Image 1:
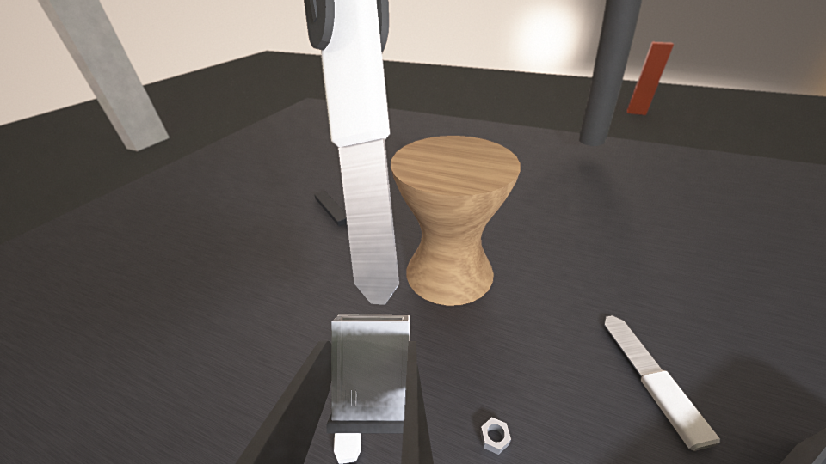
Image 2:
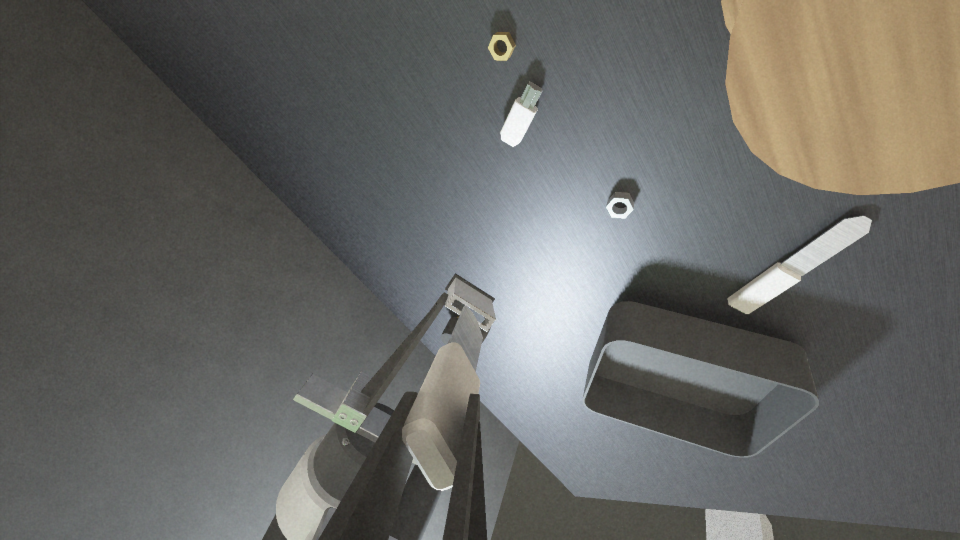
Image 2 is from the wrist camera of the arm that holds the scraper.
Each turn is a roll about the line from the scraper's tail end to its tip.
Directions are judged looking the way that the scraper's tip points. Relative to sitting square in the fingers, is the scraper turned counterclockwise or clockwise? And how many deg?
28 degrees counterclockwise
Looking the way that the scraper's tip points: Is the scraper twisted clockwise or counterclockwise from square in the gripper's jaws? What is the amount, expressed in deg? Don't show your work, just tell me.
28 degrees counterclockwise
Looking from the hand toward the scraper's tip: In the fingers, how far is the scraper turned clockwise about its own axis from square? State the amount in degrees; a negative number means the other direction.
-28
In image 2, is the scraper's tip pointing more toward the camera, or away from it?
Away
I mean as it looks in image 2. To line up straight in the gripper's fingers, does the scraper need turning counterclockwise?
No
